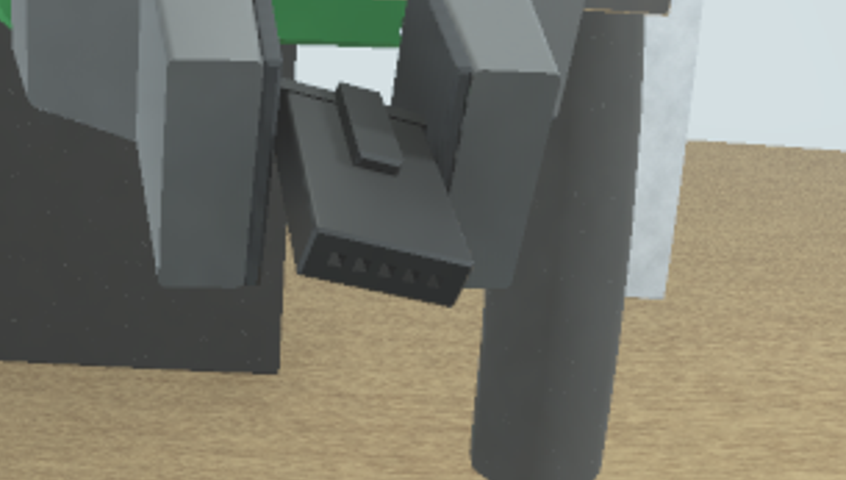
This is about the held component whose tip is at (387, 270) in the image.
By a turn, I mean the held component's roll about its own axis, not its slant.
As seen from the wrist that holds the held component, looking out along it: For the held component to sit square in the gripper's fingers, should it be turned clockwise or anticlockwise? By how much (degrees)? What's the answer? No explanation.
14° clockwise
